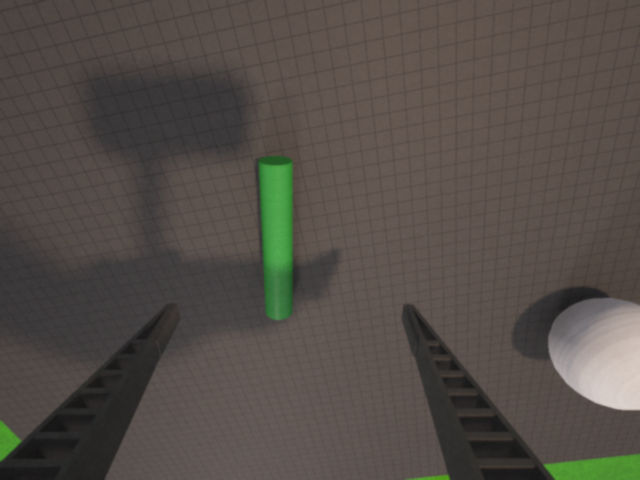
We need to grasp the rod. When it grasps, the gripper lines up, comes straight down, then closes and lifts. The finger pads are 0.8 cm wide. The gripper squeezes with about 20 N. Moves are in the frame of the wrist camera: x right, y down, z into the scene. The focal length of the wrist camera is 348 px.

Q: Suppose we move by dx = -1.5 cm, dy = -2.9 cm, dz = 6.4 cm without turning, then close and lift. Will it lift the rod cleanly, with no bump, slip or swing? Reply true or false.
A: true
